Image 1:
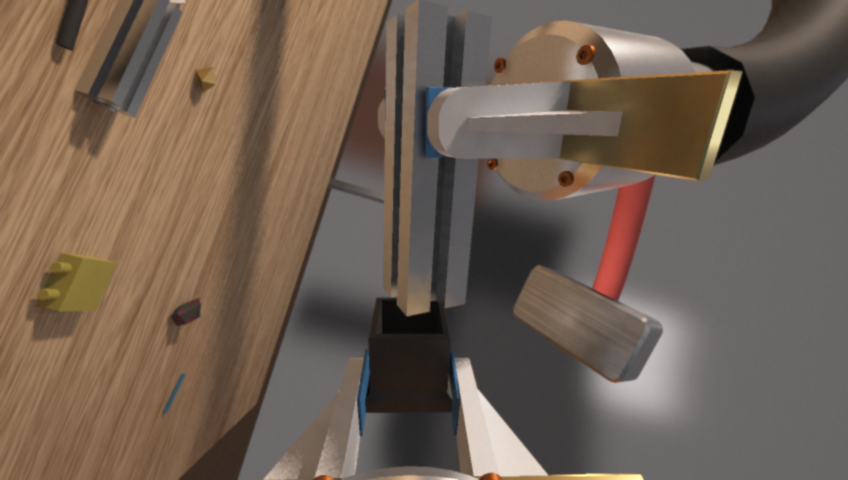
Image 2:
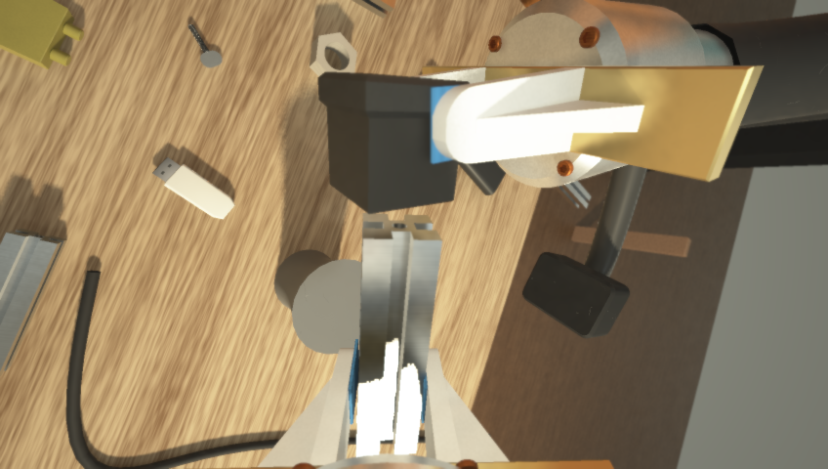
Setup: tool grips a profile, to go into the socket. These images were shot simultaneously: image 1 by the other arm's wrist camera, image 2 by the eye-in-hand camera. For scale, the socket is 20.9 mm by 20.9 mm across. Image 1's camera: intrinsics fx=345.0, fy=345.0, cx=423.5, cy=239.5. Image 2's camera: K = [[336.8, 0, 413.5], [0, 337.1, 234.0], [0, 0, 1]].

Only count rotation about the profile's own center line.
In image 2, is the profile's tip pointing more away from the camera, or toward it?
Toward
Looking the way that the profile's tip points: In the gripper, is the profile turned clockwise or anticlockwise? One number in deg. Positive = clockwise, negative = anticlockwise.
5.2
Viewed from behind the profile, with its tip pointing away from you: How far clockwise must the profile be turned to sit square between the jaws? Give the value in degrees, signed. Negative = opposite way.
-5.2
